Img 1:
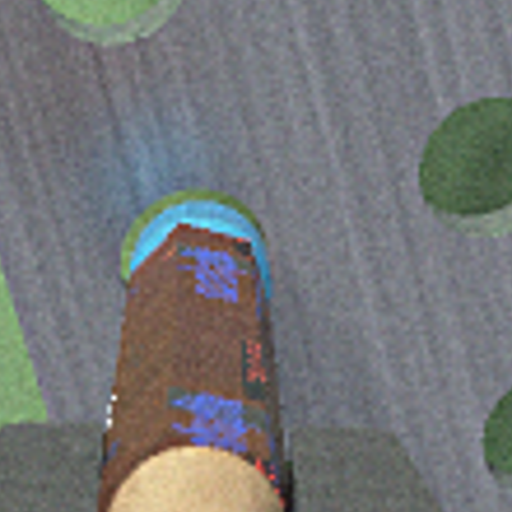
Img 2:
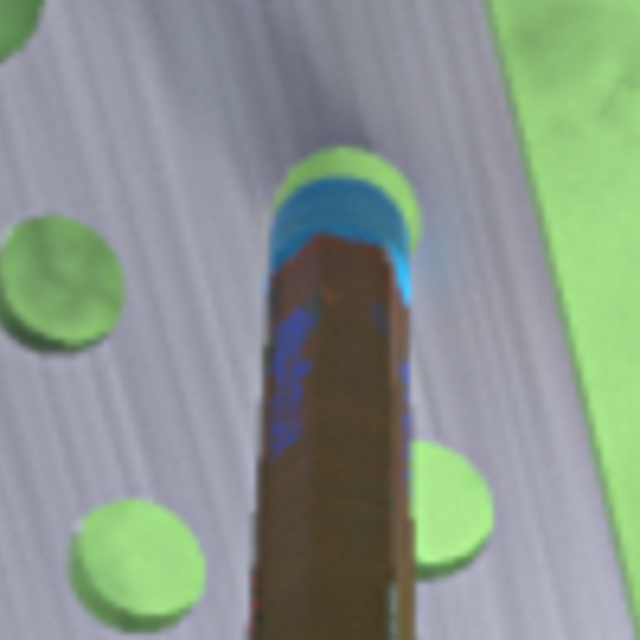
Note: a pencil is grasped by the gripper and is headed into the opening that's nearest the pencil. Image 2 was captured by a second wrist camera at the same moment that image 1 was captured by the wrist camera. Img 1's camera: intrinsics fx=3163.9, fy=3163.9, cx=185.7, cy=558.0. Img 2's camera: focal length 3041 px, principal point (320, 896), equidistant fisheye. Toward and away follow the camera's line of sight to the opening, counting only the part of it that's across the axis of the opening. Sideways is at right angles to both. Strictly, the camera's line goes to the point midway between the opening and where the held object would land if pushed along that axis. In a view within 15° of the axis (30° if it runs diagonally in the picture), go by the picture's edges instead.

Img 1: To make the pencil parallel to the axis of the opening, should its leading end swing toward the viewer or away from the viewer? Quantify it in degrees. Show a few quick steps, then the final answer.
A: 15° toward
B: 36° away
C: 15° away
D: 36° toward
If it were straight, the pencil would be seen about 24° from end-on
It's seen about 9° from end-on
Its back end leans 24 - 9 = 15° toward the viewer, so its leading end points away from the viewer
Answer: A
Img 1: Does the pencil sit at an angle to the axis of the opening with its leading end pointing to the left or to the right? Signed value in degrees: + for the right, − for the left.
4
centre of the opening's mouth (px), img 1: (194, 259)
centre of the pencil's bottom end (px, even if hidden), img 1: (200, 268)
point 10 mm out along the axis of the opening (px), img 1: (216, 309)
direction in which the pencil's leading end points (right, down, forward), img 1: [0.01, -0.25, 0.97]
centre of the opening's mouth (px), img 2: (345, 221)
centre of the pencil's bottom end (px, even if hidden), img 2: (339, 233)
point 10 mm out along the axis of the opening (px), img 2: (322, 250)
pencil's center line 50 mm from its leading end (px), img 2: (334, 583)
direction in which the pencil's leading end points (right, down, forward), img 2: [0.01, -0.62, 0.79]
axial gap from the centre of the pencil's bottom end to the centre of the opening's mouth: 2.7 mm
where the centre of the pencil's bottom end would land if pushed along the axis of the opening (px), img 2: (345, 225)
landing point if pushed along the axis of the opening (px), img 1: (194, 255)
